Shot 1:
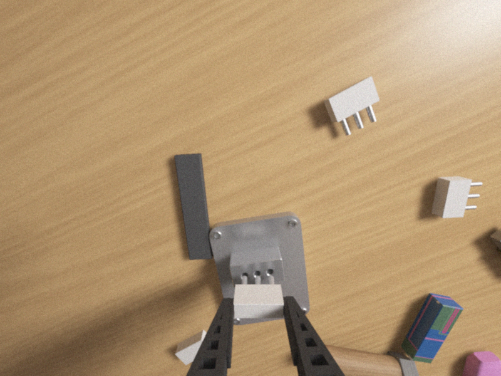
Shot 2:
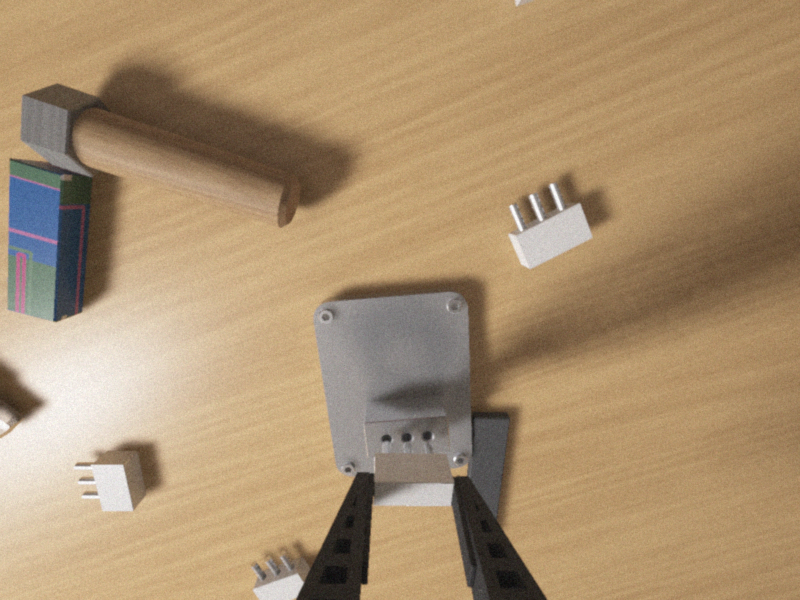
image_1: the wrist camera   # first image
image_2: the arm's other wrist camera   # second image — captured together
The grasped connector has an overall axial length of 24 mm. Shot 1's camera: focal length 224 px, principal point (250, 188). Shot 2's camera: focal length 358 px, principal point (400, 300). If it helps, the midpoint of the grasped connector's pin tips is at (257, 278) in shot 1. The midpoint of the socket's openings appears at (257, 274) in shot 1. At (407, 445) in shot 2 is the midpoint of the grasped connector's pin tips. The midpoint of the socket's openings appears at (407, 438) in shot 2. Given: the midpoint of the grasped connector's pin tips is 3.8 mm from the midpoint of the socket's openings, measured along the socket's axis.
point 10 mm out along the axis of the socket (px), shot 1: (258, 285)

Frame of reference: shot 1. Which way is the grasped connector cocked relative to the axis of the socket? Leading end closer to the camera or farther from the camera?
closer
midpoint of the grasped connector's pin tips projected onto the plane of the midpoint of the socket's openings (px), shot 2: (407, 438)

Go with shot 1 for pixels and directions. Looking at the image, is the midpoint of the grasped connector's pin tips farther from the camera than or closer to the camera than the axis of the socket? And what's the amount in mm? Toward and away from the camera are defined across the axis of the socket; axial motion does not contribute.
0.2 mm closer

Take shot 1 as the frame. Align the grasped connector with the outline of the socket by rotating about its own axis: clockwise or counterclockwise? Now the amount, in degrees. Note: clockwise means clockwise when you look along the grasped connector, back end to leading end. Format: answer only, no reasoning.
8° counterclockwise

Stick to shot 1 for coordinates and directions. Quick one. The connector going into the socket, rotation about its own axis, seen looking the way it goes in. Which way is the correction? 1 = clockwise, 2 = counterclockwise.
2
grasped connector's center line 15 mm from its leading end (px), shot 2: (411, 473)
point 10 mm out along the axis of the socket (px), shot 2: (408, 456)
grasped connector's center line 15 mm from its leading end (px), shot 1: (258, 297)

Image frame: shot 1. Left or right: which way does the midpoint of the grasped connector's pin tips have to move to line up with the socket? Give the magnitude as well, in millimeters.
0.0 mm
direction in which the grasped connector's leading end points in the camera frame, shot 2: [-0.06, -0.25, 0.97]

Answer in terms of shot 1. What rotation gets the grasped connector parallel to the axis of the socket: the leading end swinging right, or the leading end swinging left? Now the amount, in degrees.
2° left
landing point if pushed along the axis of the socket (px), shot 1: (257, 273)
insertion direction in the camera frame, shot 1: [-0.02, -0.28, 0.96]
